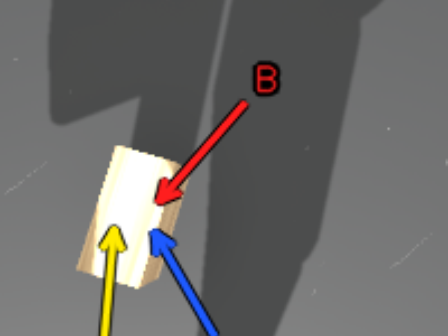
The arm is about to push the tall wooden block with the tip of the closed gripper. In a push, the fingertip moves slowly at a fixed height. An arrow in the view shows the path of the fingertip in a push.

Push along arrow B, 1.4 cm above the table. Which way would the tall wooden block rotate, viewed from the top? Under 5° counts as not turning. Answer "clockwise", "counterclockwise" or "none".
none
